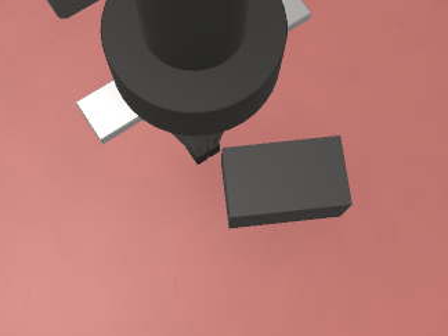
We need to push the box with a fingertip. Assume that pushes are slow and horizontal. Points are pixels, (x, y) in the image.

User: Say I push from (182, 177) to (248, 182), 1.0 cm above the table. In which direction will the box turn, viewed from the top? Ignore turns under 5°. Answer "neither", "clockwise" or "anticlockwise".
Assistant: neither

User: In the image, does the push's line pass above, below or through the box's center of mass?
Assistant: Through it

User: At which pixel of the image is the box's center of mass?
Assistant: (283, 183)
